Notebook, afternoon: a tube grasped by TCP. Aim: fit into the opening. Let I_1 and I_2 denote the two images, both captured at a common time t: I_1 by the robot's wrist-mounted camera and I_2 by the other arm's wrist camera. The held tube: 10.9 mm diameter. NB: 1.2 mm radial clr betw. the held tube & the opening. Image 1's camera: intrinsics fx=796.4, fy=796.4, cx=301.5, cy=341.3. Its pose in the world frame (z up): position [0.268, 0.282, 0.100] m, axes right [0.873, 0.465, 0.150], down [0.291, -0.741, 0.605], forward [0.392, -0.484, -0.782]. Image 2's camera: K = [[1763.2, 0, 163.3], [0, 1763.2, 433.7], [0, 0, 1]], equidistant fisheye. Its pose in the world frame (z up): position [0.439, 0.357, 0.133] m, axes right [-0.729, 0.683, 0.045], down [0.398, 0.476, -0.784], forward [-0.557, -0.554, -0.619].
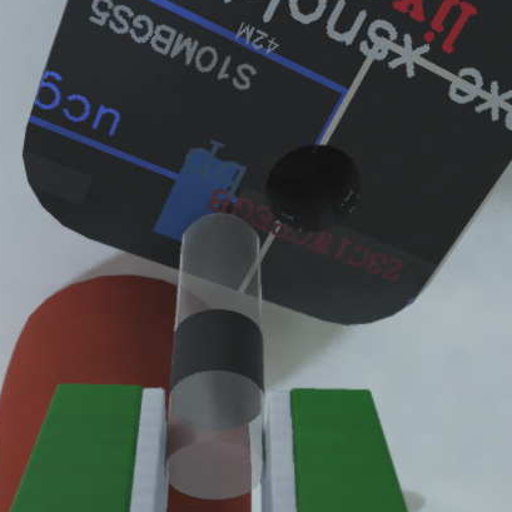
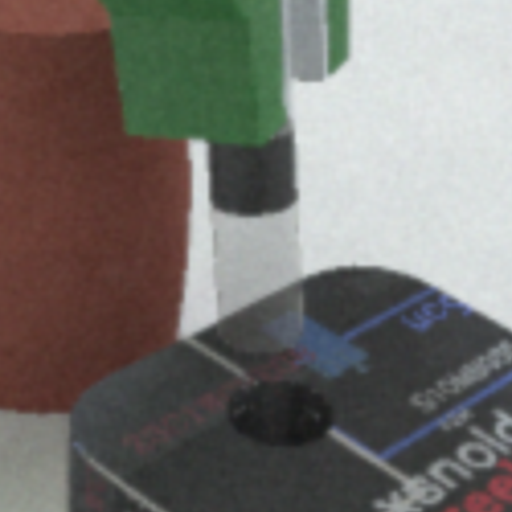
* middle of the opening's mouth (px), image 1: (313, 189)
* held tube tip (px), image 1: (221, 241)
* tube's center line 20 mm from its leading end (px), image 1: (218, 345)
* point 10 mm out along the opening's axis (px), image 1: (326, 225)
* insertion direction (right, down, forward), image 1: [-0.15, -0.60, 0.78]
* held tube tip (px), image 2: (261, 336)
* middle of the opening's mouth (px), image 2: (280, 412)
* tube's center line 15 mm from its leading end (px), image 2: (255, 230)
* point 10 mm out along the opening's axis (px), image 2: (287, 346)
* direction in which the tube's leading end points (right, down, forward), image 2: [0.07, 0.86, 0.50]
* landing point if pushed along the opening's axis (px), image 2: (261, 343)
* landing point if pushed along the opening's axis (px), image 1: (220, 237)
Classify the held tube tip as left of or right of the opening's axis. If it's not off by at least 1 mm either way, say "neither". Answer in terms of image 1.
left
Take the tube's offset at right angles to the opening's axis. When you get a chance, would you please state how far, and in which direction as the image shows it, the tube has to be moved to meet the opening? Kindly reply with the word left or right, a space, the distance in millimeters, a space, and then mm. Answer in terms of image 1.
right 14 mm
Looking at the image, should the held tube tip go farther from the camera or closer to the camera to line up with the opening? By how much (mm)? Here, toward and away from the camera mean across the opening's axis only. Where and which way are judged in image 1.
4 mm closer
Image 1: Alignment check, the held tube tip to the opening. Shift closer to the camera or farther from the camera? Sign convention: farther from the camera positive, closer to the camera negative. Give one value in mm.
-4
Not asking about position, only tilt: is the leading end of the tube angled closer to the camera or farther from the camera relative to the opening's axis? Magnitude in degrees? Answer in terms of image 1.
7.9° closer
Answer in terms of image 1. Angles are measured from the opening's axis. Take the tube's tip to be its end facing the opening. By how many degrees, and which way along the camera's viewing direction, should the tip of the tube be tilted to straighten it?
7.9° away from the camera
